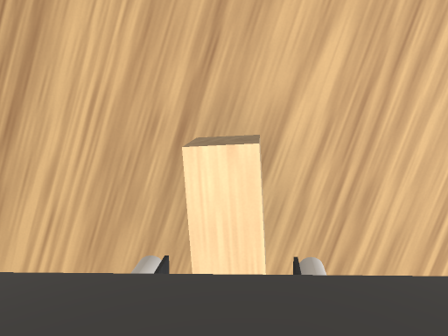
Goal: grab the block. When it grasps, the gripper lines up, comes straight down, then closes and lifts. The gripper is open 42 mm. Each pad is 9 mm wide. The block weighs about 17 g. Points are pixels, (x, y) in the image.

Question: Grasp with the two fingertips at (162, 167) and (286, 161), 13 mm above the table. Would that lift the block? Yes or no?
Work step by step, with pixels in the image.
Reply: Way in: clear.
The fingers overlap it by 14 mm from their tips.
Width at the pads: 22 mm
Once gripped, the pads press on it head-on.
Weight: about 17 g
Center of mass: (229, 205), 14 mm horizontally from the middle of where it's gripped
The pads can hold that.
Answer: Yes
